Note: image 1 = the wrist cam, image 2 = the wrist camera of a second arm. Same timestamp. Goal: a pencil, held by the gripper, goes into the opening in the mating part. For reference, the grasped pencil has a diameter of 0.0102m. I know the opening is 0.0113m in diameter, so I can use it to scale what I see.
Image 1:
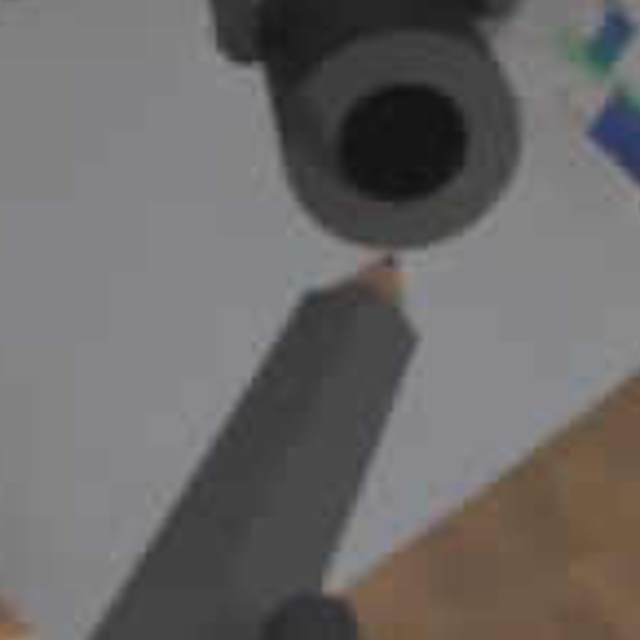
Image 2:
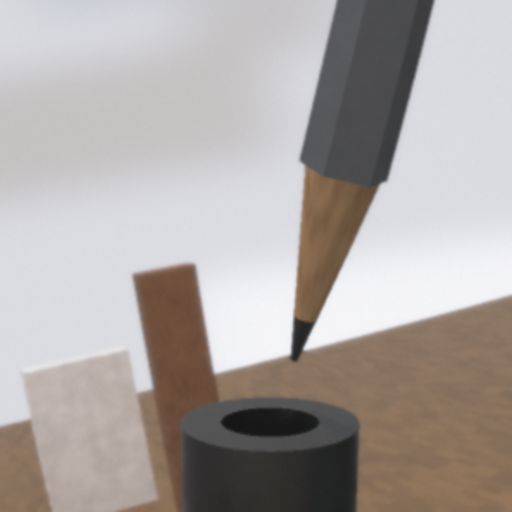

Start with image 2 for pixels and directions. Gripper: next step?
Swing the pencil's tail end 13° left and 15° farther from the camera, pivoting on its leading end. Move the pencil 0.003 m left and 0.008 m closer to the camera. Then push it straight in.
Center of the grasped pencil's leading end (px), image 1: (390, 259)
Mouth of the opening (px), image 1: (402, 143)
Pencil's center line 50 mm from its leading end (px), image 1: (289, 467)
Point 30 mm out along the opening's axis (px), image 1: (461, 316)
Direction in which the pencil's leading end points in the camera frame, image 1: [0.30, -0.10, 0.95]
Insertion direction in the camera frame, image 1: [0.04, -0.31, 0.95]
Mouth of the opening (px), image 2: (270, 421)
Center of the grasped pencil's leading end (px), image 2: (293, 359)
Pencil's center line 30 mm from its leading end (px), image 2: (356, 121)
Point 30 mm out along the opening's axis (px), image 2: (270, 154)
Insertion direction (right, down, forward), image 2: [0.00, 0.99, 0.14]
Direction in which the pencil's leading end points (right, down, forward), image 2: [-0.20, 0.90, 0.39]
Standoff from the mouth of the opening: 0.005 m
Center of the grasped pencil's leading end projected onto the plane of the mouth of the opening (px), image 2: (293, 402)
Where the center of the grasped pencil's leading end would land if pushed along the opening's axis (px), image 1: (381, 230)

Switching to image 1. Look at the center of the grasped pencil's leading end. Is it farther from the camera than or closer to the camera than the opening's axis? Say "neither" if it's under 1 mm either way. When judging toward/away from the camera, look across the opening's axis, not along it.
Farther

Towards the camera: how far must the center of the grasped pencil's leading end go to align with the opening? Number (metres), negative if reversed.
0.007
